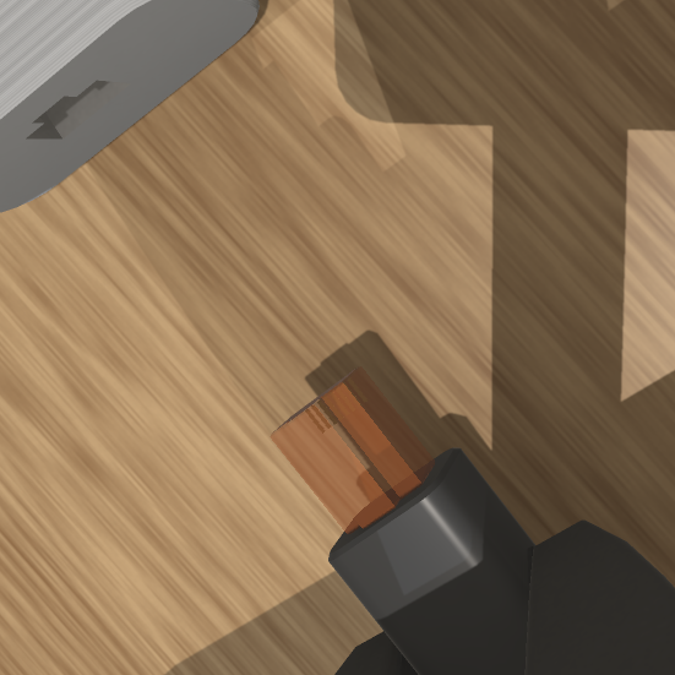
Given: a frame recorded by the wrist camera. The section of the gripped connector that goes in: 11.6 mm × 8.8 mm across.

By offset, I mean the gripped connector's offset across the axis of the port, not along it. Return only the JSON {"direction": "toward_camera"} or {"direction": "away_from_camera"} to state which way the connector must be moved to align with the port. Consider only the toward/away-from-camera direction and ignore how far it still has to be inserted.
{"direction": "away_from_camera"}

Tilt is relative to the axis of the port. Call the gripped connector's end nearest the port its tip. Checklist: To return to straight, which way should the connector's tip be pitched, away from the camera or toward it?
The tip should be pitched 2° away from the camera.

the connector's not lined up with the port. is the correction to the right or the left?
to the left

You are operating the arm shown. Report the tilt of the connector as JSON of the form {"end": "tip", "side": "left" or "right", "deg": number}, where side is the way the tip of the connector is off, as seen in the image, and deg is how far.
{"end": "tip", "side": "left", "deg": 5}

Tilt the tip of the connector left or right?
Right

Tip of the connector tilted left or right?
Left
